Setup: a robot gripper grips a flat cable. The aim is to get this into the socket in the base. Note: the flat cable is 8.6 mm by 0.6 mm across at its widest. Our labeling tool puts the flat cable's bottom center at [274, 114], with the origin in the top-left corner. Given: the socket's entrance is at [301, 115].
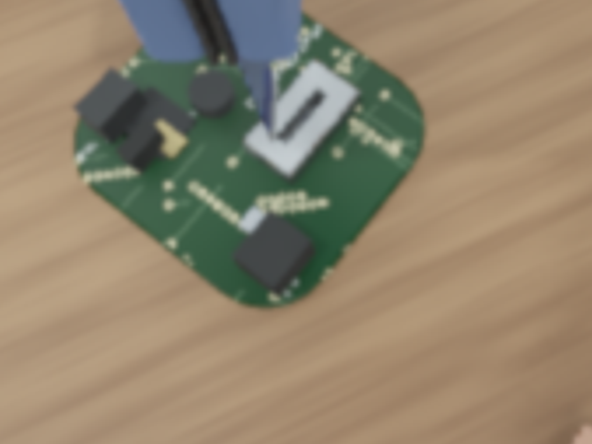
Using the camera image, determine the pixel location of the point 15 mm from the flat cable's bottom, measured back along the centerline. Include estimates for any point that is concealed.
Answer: [256, 69]
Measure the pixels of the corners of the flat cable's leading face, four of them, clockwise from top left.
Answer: [273, 86], [278, 86], [275, 142], [270, 142]
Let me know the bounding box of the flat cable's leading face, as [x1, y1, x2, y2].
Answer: [270, 86, 278, 142]
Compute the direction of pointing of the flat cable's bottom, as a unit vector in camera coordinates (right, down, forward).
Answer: [0.03, 0.47, 0.88]
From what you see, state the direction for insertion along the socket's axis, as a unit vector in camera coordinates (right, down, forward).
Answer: [0.00, 0.44, 0.90]
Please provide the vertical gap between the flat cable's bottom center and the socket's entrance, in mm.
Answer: 11.5 mm
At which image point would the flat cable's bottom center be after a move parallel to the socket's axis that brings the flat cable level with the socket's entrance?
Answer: [283, 141]
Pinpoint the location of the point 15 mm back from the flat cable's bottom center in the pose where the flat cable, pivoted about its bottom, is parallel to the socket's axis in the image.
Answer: [260, 72]
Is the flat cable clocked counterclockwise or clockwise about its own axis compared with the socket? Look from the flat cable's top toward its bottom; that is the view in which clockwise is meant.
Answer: Counterclockwise
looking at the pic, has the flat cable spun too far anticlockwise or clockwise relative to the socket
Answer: anticlockwise
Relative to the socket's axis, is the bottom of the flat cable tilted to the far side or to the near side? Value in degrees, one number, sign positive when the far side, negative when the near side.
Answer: -2.3
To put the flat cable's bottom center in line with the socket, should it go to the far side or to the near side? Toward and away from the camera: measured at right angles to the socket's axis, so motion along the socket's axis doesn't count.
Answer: Far side
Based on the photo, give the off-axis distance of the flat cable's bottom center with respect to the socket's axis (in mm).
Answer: 4.9 mm
